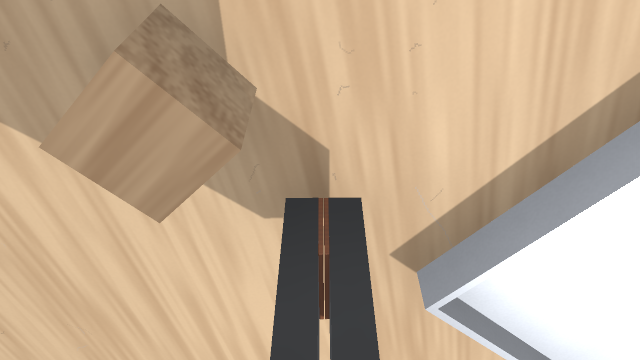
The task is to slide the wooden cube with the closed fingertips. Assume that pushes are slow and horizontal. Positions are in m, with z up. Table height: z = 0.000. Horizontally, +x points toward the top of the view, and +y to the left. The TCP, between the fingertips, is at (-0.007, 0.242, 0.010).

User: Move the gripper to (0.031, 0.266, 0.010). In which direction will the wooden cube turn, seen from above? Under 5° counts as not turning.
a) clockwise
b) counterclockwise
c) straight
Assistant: b
